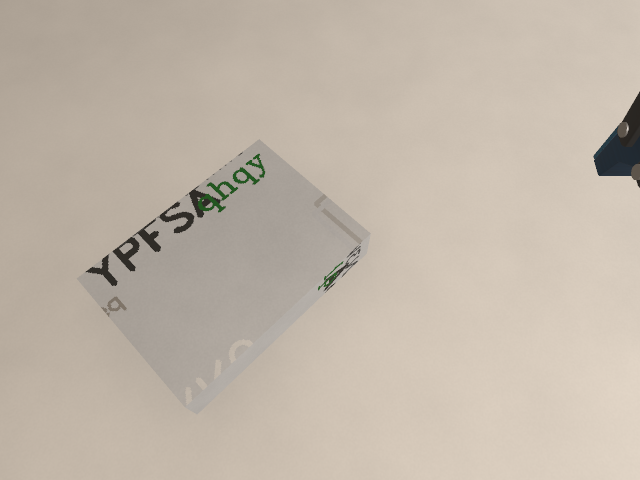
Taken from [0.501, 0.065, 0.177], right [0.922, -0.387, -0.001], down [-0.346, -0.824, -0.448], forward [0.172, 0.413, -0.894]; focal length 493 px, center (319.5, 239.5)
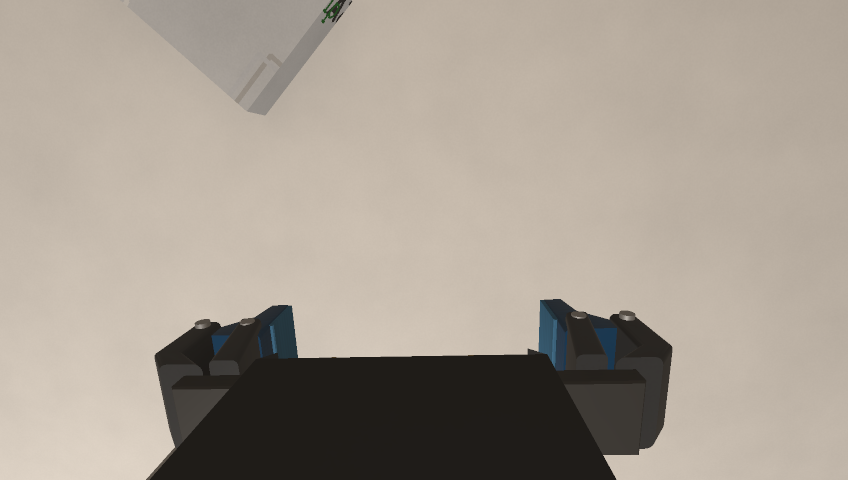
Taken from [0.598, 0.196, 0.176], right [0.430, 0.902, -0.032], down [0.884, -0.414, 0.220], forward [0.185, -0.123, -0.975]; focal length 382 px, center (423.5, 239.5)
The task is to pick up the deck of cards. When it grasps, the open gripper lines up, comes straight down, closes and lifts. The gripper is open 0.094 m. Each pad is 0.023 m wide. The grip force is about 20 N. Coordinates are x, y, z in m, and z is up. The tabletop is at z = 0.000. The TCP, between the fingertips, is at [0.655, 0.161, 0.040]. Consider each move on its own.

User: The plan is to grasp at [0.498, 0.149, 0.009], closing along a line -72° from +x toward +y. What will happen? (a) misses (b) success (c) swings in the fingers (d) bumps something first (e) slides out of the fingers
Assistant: b

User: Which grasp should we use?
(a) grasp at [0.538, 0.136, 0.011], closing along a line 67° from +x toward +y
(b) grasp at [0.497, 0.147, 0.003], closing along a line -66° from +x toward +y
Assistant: (b)

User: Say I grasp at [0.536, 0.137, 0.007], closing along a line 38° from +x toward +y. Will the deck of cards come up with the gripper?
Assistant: No

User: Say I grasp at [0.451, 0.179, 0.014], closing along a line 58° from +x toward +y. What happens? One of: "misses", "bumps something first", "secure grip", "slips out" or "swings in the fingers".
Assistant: slips out

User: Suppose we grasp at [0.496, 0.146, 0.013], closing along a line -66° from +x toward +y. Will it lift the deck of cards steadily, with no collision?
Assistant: Yes

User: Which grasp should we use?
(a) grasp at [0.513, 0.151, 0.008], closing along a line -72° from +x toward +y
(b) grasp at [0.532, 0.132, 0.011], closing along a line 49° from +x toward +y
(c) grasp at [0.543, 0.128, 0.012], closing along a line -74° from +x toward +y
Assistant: (a)

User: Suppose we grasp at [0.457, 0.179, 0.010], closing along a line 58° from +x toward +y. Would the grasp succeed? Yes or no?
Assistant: No

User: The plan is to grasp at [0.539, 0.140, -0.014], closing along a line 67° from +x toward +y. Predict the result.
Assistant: A finger hits the table on the way in.
